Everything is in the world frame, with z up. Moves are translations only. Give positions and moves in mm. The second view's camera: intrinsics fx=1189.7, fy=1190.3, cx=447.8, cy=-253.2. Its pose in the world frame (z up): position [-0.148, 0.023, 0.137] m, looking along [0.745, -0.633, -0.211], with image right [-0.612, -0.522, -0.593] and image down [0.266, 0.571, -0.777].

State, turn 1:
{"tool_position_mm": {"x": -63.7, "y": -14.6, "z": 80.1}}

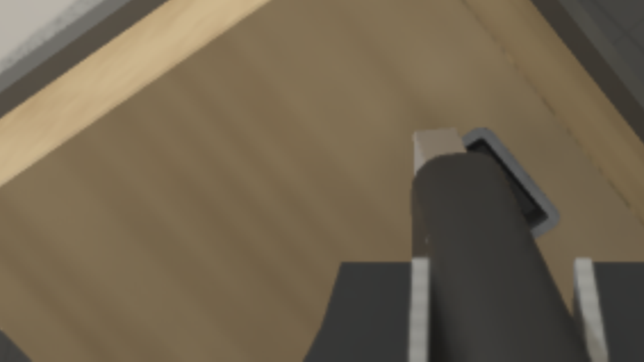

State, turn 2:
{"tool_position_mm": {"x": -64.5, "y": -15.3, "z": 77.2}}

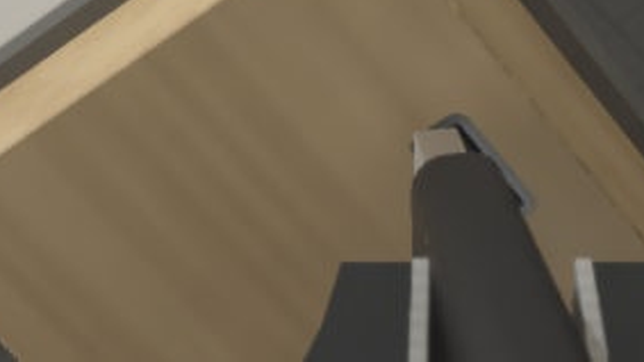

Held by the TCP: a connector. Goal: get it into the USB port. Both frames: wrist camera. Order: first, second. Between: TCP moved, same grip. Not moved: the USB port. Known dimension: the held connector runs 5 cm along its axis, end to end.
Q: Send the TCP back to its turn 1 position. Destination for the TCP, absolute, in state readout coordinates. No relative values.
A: {"x": -63.7, "y": -14.6, "z": 80.1}
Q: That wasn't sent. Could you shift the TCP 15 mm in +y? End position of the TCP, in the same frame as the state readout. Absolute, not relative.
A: {"x": -64.5, "y": -0.3, "z": 77.2}
